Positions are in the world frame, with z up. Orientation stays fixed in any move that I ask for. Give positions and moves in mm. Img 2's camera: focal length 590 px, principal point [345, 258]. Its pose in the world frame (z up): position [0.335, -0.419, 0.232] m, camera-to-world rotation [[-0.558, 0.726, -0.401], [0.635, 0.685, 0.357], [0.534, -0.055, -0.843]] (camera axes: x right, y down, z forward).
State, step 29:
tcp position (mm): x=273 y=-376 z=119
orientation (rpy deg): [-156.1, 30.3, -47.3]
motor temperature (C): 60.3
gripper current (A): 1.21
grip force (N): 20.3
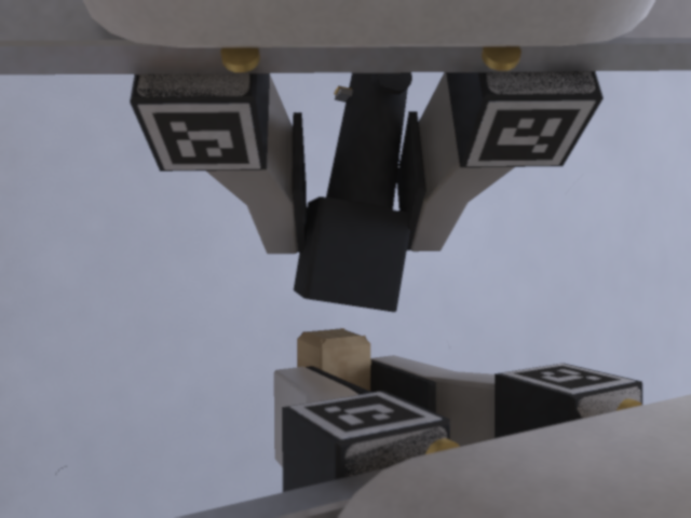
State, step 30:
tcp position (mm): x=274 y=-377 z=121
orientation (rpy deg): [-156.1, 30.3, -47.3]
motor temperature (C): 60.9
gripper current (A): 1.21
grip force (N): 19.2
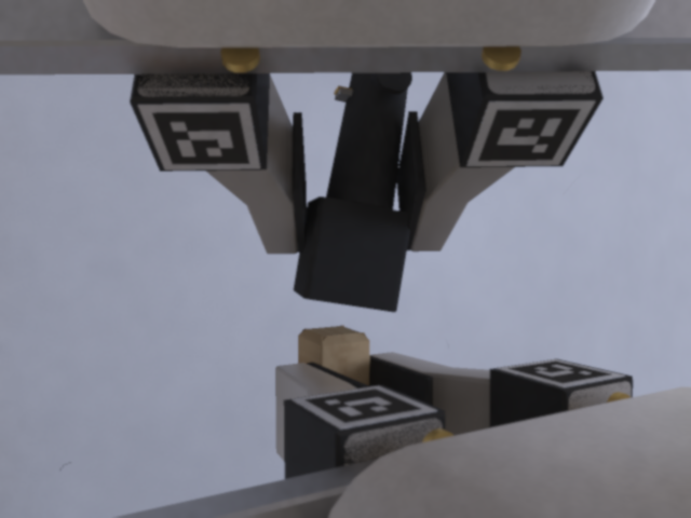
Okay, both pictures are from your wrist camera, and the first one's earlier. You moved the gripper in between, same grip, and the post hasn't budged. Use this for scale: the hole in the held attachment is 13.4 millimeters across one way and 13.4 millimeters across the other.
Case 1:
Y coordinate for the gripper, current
-377 mm
